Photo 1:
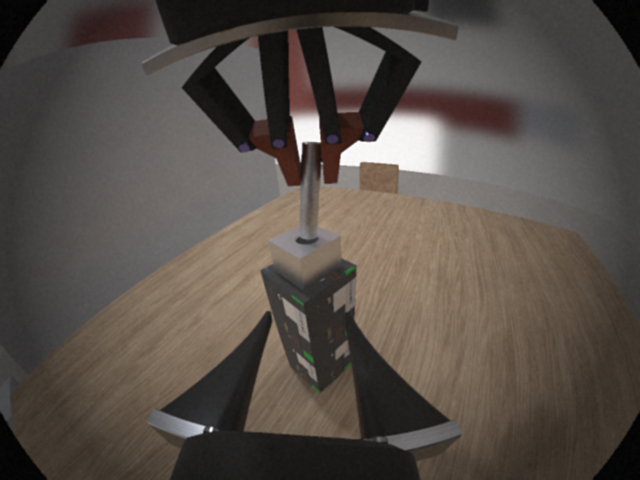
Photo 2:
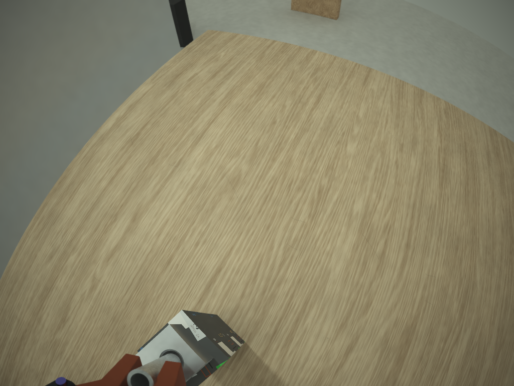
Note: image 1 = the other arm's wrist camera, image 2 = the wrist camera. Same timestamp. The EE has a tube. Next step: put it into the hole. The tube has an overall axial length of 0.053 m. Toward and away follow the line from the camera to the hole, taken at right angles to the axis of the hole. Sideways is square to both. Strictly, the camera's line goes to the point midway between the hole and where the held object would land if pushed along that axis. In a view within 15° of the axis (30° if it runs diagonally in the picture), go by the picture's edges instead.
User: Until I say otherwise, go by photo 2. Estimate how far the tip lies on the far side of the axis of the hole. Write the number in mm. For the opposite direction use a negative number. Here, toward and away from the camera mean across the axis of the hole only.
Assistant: -0.8

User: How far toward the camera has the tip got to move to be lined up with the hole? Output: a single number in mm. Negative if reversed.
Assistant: -0.8
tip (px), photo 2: [171, 362]
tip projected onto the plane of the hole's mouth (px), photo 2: [172, 361]

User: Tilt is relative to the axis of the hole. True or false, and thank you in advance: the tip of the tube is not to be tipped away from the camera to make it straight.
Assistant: True

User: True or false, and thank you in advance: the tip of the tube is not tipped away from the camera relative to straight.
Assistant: False
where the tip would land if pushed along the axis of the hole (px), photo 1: [308, 237]
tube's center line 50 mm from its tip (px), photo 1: [312, 147]
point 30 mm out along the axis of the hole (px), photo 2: [148, 369]
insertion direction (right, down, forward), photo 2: [0.03, 0.47, 0.88]
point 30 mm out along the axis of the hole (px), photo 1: [301, 188]
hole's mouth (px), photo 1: [306, 238]
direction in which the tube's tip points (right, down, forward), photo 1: [-0.06, 0.87, 0.49]

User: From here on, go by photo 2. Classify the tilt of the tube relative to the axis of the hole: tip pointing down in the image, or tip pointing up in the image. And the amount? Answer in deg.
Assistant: up, 3°

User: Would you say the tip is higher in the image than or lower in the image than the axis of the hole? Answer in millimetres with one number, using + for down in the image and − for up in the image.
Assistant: 0.4

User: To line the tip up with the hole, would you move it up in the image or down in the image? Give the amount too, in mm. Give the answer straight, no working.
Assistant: up, 0.4 mm
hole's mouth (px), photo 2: [171, 361]
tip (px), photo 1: [308, 234]
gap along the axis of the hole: 2.0 mm
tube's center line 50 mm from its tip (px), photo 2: [142, 381]

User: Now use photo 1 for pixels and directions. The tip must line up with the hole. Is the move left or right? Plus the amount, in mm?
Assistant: left, 0.9 mm
